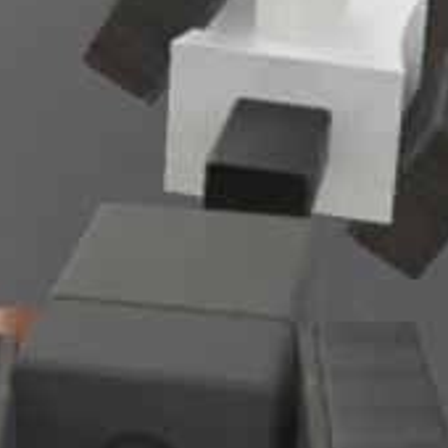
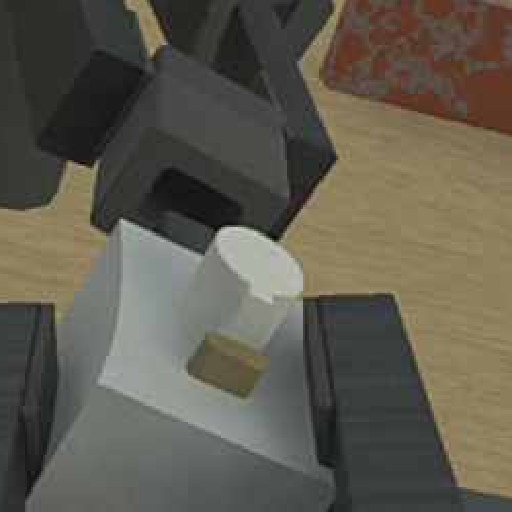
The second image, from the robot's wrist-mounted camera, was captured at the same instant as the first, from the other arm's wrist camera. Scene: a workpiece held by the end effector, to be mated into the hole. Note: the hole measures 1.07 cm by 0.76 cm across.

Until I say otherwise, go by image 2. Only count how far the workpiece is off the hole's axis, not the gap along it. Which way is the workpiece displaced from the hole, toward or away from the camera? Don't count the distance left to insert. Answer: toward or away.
toward
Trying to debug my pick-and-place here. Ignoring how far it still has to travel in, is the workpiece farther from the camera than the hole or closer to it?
Closer
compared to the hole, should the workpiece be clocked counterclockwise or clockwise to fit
clockwise
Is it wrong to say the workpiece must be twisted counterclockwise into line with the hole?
Yes
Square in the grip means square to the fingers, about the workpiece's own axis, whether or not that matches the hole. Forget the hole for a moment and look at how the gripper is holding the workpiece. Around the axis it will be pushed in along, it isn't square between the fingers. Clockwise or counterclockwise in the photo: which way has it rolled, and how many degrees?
clockwise, 29 degrees
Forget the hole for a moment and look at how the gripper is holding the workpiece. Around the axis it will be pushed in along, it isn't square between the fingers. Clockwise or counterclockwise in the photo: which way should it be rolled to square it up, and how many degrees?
counterclockwise, 29 degrees
